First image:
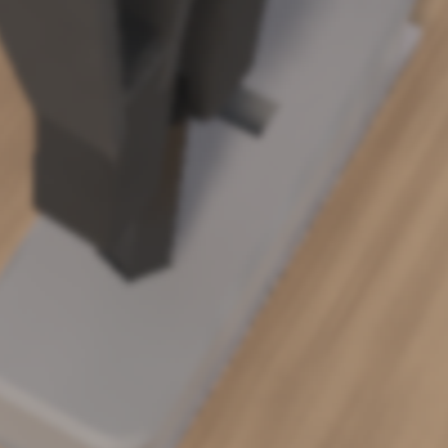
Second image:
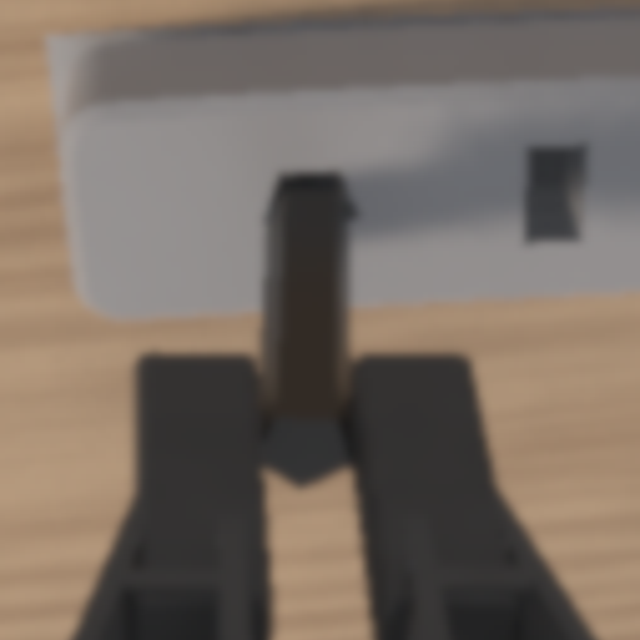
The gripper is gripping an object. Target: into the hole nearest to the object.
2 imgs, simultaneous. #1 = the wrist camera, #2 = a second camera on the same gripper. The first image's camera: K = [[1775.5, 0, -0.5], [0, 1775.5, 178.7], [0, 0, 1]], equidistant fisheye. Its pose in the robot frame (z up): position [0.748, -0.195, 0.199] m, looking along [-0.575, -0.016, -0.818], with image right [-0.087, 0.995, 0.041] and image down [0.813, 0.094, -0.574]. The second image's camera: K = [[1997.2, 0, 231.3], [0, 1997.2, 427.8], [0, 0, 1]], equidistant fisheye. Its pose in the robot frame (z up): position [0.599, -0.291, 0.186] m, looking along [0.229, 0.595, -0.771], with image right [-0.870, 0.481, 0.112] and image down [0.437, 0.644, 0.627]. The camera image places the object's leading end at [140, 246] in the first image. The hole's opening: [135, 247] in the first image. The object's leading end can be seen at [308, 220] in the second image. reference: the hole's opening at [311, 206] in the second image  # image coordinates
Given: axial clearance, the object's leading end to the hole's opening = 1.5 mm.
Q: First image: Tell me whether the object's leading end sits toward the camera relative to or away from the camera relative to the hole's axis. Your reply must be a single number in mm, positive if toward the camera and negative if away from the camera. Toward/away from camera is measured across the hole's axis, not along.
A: +1
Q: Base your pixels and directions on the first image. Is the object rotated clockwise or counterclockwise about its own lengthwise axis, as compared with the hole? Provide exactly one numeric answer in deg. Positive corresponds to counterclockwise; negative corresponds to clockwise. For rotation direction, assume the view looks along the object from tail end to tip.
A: -4
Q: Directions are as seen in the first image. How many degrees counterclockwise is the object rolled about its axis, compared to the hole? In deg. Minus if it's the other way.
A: -4
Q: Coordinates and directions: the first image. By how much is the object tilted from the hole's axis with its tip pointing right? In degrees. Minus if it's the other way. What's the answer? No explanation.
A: +1
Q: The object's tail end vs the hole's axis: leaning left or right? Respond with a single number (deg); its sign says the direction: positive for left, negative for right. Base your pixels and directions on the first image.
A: +1
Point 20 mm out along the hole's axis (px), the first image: [147, 161]
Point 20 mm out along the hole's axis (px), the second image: [325, 322]
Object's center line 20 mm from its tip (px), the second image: [306, 340]
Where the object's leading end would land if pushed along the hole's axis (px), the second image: [308, 212]
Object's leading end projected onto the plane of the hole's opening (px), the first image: [139, 252]
